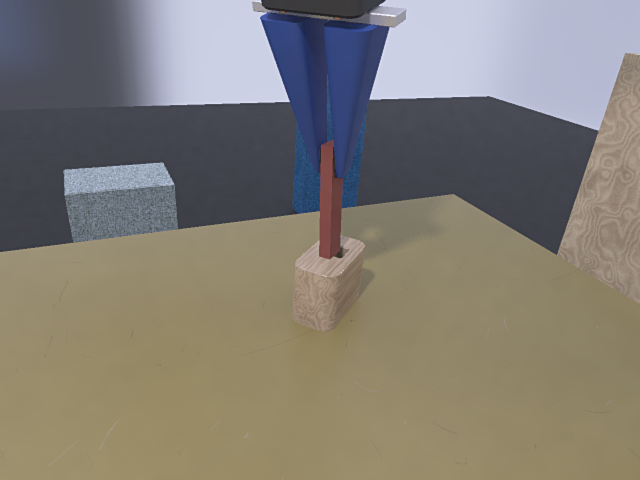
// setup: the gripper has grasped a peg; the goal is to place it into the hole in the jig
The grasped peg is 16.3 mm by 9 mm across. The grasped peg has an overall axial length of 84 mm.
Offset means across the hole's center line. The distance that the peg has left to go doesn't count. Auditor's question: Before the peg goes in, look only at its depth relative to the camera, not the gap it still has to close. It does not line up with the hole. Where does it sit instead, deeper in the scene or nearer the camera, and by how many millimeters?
Nearer the camera, 5.3 mm
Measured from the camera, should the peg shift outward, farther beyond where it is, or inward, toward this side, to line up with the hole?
Outward
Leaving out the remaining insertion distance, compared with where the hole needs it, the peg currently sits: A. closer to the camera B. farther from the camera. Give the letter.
A
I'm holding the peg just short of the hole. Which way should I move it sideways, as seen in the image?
Right.
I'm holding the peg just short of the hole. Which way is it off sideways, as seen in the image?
Left.
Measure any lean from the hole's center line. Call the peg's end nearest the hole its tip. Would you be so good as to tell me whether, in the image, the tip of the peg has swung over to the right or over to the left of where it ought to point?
It has swung 3.2° over to the right.
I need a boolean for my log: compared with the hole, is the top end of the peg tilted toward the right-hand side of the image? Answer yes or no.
no
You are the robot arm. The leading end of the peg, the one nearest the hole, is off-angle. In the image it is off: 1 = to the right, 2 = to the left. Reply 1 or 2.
1
